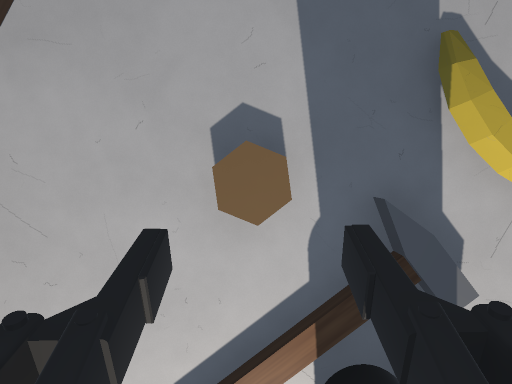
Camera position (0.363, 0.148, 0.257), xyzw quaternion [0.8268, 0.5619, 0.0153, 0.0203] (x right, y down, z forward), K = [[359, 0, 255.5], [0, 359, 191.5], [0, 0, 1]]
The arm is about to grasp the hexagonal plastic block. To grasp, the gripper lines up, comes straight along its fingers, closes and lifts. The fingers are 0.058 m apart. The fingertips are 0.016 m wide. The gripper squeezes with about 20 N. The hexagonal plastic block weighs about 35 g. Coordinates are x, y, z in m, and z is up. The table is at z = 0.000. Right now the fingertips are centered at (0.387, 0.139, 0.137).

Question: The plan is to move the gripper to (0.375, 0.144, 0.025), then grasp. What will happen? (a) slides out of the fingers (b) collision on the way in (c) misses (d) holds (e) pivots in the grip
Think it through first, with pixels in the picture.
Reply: Open fingertips: (211, 194) and (301, 192)
Their height above the table: 0.025 m
Way in: clear.
Between the pads: nothing. They close 0.005 m short of it.
Answer: c
